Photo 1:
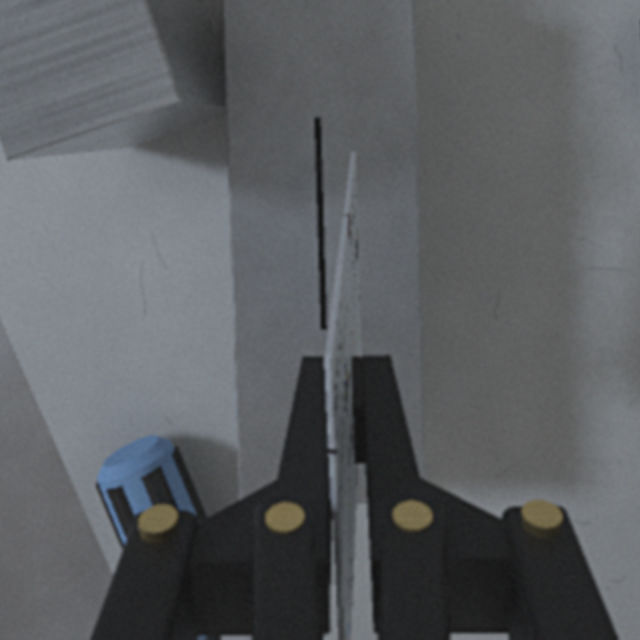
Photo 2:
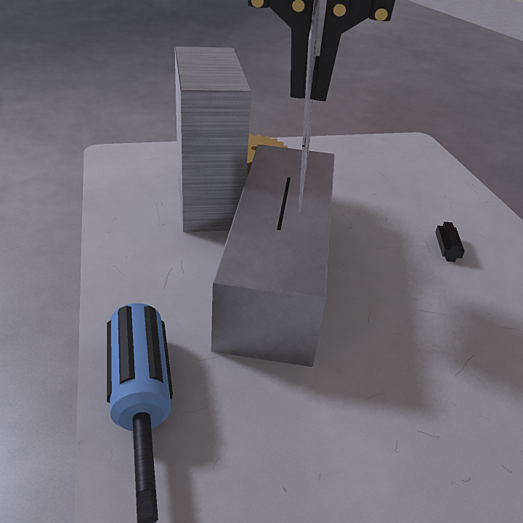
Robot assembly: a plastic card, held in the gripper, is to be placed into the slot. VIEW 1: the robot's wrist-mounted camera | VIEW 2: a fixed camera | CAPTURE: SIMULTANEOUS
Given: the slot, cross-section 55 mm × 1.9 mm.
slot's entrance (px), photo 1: [320, 224]
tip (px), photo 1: [357, 264]
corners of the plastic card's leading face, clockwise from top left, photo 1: [351, 157], [355, 157], [362, 363], [358, 363]
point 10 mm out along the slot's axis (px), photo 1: [319, 229]
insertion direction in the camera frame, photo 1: [0.03, -0.05, 1.00]
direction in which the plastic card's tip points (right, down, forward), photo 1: [0.07, -0.28, 0.96]
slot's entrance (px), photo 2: [284, 201]
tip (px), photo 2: [304, 174]
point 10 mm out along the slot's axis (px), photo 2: [286, 185]
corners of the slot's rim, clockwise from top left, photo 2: [287, 177], [290, 178], [280, 229], [276, 229]
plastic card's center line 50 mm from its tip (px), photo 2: [310, 86]
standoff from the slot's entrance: 21.1 mm
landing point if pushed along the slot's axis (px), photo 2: [299, 210]
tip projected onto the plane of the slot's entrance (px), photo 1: [355, 249]
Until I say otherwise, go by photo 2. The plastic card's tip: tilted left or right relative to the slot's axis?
right
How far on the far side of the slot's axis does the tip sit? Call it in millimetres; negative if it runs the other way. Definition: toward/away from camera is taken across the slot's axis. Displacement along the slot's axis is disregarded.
-7.0
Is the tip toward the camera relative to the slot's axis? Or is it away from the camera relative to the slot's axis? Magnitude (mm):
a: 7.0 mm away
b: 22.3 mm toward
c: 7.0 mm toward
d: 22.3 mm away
c
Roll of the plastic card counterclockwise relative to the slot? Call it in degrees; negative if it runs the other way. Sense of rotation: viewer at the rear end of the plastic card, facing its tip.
0
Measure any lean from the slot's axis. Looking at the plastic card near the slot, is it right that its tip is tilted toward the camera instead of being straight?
No
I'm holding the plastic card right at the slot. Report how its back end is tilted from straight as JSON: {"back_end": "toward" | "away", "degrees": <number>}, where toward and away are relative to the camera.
{"back_end": "toward", "degrees": 14}
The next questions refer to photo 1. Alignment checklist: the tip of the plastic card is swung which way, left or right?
right
